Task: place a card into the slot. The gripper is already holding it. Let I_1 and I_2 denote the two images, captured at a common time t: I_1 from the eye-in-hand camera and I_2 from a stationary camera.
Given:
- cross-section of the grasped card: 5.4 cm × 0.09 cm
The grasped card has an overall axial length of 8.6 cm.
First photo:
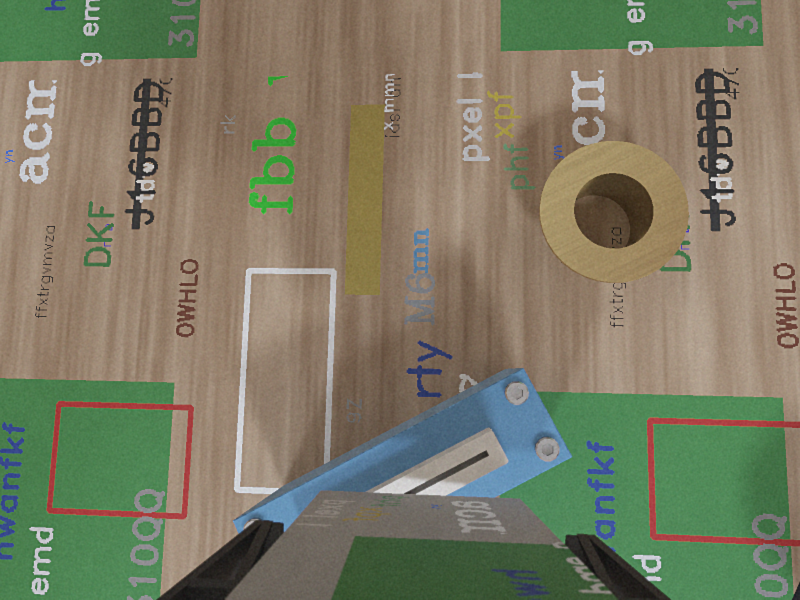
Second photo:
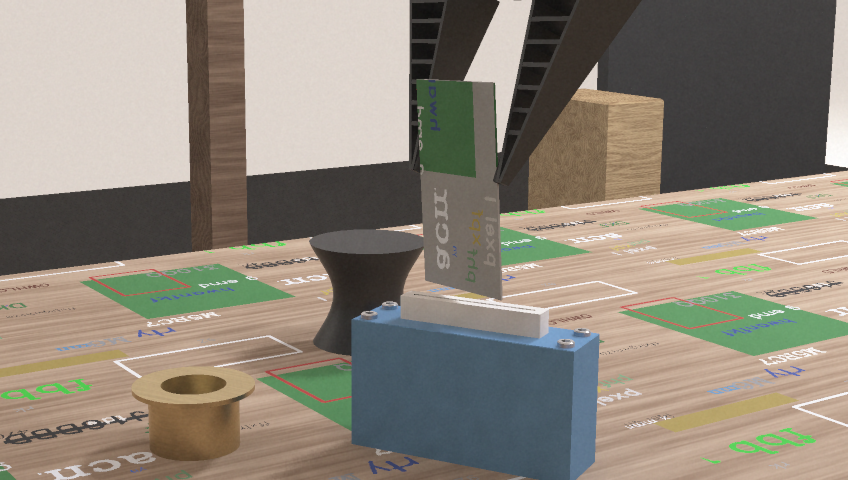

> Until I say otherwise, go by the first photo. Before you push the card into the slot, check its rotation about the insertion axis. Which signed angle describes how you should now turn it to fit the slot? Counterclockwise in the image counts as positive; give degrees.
+29.6°
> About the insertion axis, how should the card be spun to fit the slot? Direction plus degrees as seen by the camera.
CCW 29.6°
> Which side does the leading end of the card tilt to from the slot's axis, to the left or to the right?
left
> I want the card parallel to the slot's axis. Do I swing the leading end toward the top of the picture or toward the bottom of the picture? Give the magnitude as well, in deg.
up, 1.4°
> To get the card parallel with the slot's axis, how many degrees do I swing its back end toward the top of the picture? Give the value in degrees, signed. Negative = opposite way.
-1.4
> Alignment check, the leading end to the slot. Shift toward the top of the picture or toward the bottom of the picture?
down
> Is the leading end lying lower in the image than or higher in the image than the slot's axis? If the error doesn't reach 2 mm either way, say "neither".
neither
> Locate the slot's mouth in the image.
(400, 498)
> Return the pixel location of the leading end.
(419, 495)
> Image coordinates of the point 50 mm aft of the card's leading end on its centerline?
(423, 544)
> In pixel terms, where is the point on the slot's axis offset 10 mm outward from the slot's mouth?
(397, 506)
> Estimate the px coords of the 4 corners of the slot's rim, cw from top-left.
(314, 539), (484, 451), (487, 456), (317, 545)
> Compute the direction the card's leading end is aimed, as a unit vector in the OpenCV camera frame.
[0.02, 0.15, 0.99]
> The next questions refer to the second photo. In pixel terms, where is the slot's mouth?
(473, 302)
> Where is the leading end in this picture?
(462, 290)
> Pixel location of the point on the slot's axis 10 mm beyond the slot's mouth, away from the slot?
(474, 278)
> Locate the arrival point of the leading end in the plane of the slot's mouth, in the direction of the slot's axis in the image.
(462, 299)
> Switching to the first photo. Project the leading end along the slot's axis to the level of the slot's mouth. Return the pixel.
(420, 492)
